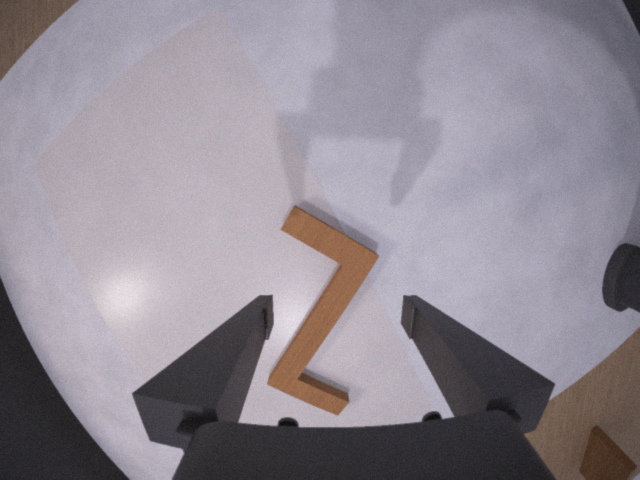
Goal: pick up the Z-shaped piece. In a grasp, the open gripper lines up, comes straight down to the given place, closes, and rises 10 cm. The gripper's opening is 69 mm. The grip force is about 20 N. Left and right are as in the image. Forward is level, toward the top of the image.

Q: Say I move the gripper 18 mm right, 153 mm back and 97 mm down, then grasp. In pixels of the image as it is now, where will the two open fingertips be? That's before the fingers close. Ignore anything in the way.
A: (313, 406) and (380, 405)

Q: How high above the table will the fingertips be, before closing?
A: 6 mm

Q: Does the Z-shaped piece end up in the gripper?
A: No.
